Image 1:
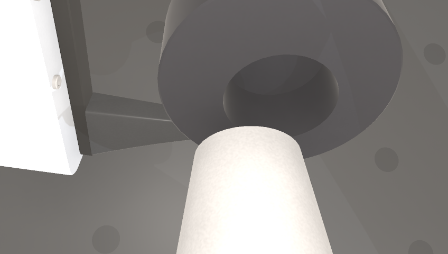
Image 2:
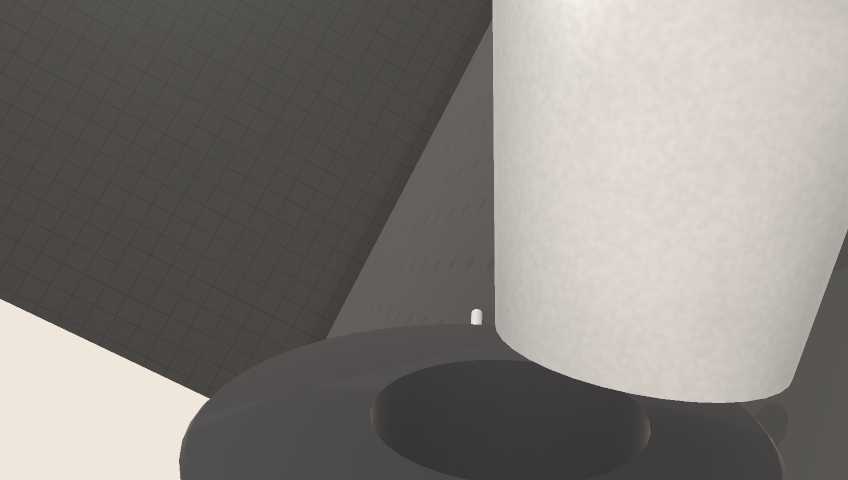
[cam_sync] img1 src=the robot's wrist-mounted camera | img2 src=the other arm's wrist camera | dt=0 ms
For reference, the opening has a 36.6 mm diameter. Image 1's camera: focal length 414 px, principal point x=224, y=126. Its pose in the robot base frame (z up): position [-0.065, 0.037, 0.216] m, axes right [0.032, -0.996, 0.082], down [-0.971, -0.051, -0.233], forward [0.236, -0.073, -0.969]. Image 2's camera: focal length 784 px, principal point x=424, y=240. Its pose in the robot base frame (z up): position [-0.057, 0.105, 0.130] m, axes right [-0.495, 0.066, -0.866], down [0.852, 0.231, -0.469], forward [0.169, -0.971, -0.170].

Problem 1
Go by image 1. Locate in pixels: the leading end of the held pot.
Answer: x=247, y=158
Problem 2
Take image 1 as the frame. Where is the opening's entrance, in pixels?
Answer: x=280, y=100
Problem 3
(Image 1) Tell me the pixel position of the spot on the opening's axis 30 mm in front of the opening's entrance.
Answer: x=292, y=178
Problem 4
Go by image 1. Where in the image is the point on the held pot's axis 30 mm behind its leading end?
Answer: x=252, y=250
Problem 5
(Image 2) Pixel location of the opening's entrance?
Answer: x=507, y=411
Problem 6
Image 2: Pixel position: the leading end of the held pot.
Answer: x=637, y=341
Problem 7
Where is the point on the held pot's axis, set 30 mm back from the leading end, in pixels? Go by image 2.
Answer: x=679, y=85
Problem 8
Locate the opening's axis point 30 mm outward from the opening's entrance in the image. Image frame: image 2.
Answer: x=516, y=189
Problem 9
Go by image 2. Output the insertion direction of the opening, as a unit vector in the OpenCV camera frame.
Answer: [-0.01, 0.97, 0.23]
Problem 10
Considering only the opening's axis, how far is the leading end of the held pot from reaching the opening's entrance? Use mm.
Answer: 13.3 mm
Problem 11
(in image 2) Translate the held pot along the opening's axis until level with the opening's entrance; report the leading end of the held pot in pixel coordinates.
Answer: x=629, y=443
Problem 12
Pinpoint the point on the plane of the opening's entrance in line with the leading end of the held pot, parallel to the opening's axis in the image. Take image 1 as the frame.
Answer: x=245, y=127
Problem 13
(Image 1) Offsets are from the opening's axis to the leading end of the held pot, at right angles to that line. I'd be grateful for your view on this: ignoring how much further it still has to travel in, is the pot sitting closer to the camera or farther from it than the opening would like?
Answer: farther
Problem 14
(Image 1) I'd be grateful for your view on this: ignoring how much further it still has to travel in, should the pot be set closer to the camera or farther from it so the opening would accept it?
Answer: closer
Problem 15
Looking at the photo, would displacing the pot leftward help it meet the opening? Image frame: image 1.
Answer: No
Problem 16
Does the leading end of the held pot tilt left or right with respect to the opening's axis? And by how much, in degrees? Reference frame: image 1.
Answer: right, 1°
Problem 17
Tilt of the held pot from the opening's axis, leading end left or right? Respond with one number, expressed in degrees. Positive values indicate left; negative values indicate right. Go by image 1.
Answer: -1
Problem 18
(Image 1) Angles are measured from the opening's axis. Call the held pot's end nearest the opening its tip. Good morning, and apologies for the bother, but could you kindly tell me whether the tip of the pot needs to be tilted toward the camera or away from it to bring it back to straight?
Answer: Away
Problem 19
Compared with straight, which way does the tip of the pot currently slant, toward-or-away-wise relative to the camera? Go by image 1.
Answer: Toward the camera
